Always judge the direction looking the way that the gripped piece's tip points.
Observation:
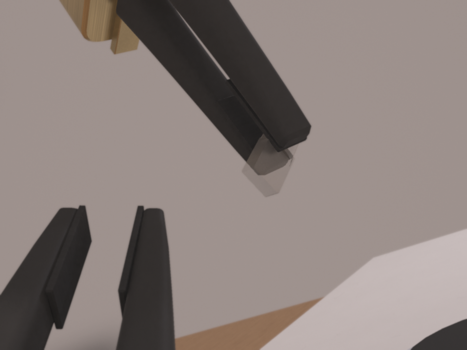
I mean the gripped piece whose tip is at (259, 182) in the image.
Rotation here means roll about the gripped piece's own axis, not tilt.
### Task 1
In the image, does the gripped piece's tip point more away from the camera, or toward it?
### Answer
toward
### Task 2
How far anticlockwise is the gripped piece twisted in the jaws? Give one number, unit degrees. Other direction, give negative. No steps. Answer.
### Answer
25
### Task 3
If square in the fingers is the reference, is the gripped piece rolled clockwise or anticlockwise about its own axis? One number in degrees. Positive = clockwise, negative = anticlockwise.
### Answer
-25
